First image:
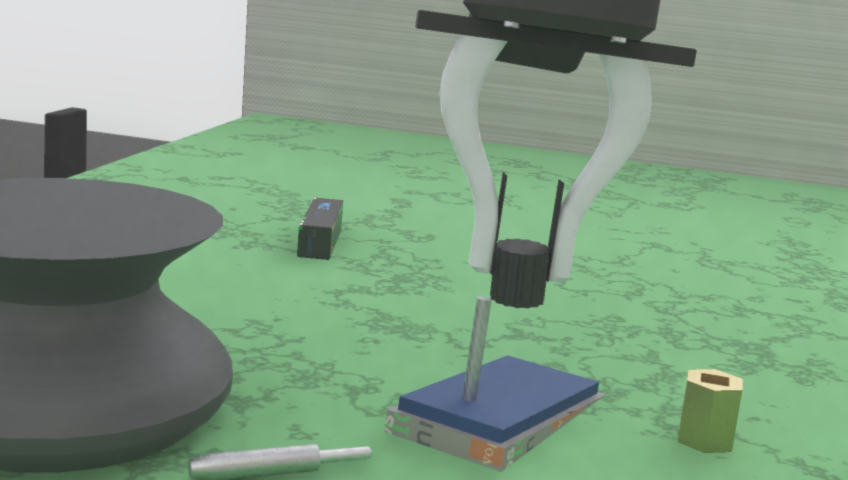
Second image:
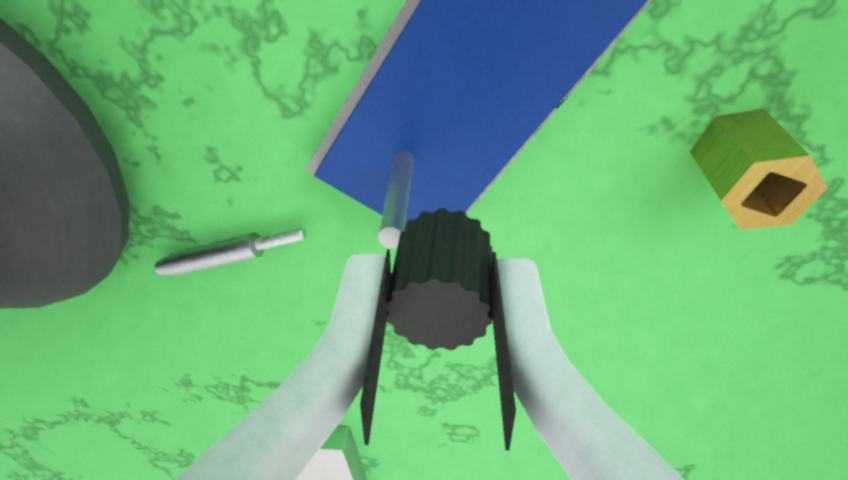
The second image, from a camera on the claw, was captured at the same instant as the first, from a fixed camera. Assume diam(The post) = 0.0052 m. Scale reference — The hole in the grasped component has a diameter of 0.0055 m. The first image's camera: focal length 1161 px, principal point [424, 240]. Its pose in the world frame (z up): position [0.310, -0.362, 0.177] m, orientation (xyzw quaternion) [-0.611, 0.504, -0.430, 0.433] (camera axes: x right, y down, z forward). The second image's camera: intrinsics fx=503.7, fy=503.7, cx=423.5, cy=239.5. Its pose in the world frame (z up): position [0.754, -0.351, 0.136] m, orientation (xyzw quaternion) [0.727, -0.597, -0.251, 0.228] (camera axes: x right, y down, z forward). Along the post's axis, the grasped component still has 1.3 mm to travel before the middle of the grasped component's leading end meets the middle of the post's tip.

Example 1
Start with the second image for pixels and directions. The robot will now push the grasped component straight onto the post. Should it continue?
Not yet. Swing the grasped component's back end 3° right and 6° towards the camera, pivoting on its leading end. Shift the grasped component 11 mm left. Then guide it straight on.
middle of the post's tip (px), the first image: [484, 298]
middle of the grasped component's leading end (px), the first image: [516, 299]
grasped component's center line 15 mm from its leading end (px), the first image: [521, 257]
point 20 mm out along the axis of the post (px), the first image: [492, 241]
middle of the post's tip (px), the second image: [390, 237]
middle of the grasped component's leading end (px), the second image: [445, 245]
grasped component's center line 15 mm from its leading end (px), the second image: [439, 300]
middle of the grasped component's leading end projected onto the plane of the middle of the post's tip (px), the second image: [445, 241]
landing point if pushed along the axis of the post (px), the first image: [516, 302]
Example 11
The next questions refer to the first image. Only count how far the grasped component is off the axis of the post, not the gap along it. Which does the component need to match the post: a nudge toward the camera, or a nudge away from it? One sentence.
It needs a nudge toward the camera.
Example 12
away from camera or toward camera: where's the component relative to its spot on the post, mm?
away from camera, 1 mm
